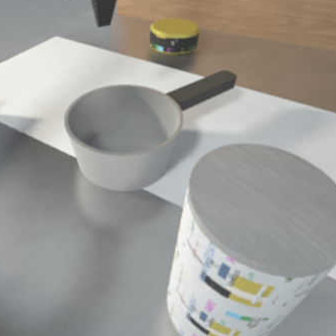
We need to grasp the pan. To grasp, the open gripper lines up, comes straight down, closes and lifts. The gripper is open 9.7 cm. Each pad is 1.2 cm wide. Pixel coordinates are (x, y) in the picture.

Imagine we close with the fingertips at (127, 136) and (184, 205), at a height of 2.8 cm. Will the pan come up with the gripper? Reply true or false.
true
